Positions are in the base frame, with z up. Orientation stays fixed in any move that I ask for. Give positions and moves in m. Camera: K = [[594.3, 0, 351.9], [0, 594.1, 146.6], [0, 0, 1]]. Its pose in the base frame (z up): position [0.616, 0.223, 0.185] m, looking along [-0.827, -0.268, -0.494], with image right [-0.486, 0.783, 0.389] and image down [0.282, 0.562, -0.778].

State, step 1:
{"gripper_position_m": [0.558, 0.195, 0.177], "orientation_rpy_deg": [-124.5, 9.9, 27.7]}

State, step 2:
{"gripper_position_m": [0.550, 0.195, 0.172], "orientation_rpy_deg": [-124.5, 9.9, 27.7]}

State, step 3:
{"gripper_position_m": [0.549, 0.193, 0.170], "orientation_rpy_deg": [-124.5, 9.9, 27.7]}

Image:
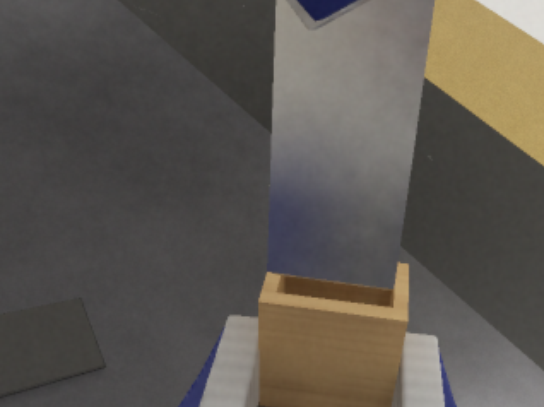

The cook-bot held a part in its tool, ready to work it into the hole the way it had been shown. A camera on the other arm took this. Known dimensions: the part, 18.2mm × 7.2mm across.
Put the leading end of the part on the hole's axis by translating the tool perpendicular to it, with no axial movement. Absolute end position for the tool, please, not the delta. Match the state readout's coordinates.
[0.543, 0.190, 0.170]
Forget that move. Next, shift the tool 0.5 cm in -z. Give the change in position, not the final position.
[0.000, 0.000, -0.005]
